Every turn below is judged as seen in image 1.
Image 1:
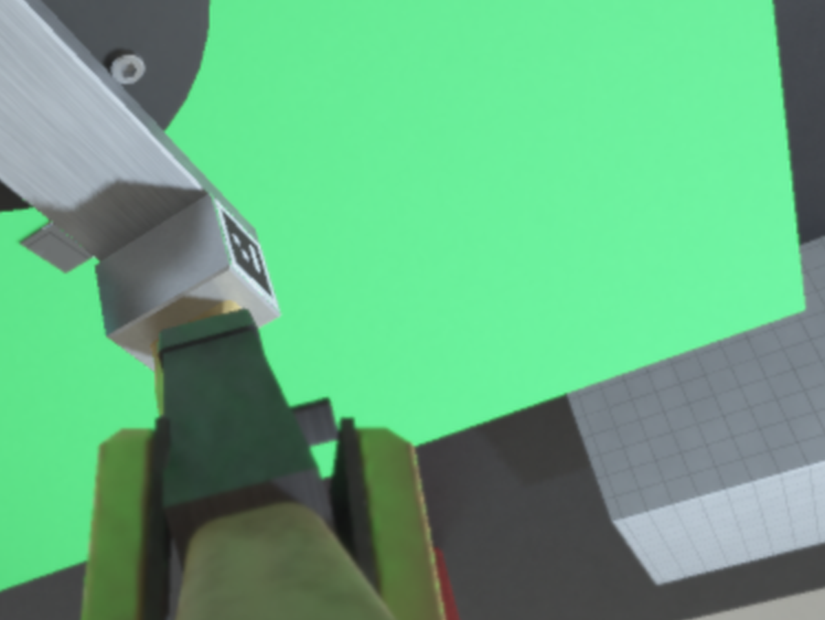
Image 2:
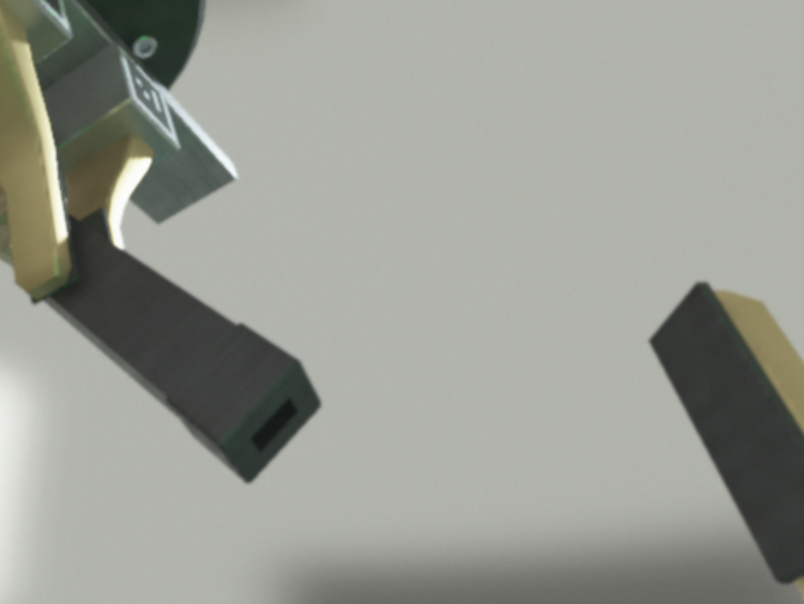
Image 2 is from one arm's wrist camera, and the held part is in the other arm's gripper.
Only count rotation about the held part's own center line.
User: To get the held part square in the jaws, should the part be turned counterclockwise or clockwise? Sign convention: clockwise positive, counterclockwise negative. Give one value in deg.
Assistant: 14
